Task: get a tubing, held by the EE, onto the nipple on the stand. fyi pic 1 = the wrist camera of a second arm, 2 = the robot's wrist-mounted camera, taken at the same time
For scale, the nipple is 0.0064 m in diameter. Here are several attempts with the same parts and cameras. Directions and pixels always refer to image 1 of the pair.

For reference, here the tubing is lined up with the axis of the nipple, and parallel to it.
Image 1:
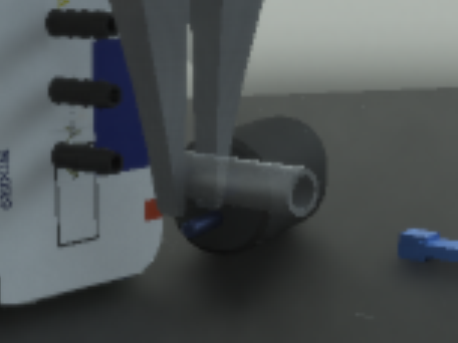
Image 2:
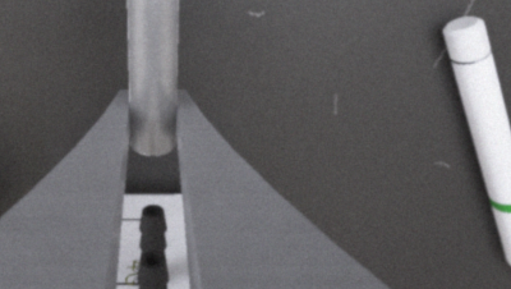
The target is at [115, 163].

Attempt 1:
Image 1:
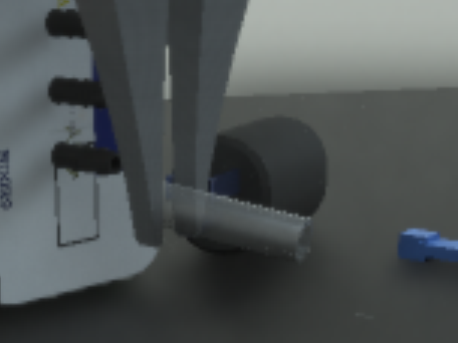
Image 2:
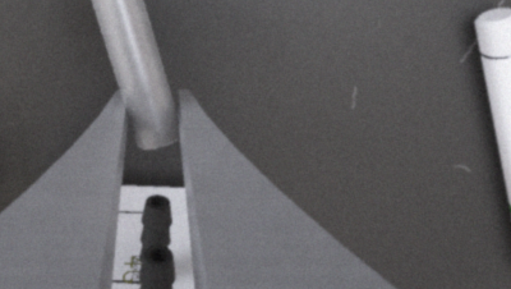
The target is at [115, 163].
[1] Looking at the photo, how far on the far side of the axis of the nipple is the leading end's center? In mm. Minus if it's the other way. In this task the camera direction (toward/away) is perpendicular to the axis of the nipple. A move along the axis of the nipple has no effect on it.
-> 2
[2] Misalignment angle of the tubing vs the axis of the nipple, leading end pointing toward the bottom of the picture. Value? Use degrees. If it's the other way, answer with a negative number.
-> -4.3
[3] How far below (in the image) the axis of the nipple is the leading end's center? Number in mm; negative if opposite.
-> 7
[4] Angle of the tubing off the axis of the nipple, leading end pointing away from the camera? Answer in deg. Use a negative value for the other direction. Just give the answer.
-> -21.0
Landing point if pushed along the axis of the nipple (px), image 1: [116, 194]
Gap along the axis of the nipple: 10 mm

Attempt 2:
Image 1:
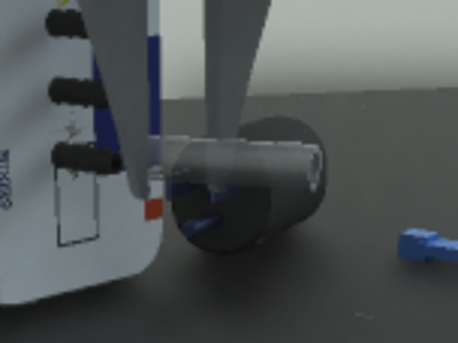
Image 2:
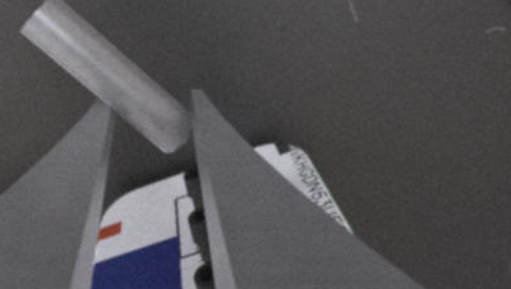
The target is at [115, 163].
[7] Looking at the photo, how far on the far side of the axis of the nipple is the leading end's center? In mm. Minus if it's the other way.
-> -2
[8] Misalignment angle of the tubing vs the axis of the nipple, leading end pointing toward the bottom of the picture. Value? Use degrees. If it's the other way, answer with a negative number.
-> 4.6
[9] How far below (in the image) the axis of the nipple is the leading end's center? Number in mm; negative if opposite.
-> -2
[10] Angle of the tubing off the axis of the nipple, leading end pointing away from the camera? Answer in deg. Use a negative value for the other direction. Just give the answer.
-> -24.5
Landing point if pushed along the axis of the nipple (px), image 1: [112, 152]
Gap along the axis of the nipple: 11 mm
